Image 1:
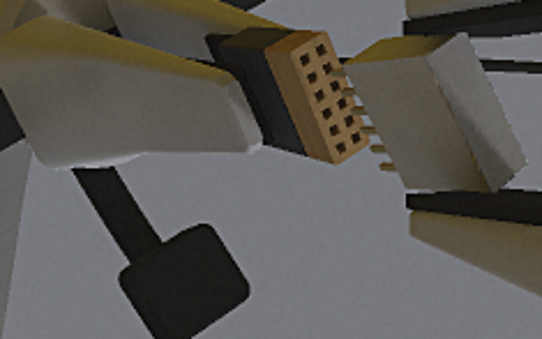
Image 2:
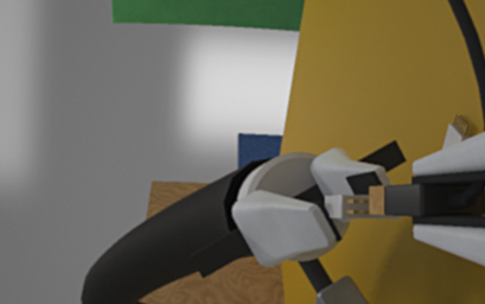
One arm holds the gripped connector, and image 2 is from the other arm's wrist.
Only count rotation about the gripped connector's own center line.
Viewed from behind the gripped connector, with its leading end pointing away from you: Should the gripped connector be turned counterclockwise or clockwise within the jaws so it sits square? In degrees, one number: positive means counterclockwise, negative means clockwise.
-30
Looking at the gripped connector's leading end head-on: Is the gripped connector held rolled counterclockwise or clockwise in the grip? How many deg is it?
Clockwise, 30°
